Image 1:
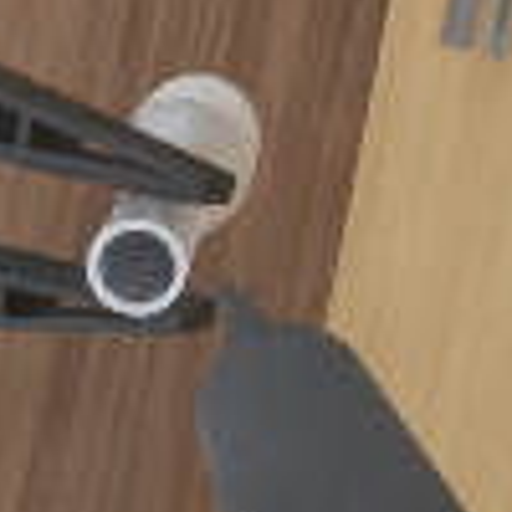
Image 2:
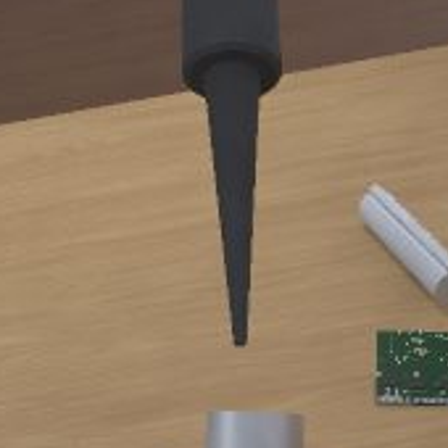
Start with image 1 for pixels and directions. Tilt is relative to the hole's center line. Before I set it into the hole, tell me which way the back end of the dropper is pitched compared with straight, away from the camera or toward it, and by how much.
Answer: Toward the camera by 5.2°

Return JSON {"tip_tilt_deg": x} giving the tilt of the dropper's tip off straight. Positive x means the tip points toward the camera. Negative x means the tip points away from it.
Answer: {"tip_tilt_deg": -5.2}

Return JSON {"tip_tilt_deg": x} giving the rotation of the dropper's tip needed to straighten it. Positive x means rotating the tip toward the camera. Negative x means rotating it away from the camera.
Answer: {"tip_tilt_deg": 5.2}

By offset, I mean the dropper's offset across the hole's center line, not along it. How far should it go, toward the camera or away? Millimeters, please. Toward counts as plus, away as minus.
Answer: -4.6 mm

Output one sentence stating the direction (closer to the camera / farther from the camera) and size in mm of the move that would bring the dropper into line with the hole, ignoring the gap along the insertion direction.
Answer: Move it 4.6 mm farther from the camera.

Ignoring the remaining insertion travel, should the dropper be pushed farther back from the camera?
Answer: Yes.

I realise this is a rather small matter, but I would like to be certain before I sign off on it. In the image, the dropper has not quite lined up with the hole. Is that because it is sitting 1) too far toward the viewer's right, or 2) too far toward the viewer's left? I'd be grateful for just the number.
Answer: 1

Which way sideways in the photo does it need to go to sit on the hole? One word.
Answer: left

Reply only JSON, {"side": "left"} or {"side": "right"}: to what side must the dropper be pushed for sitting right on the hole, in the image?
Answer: {"side": "left"}

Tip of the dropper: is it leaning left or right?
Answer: Left.
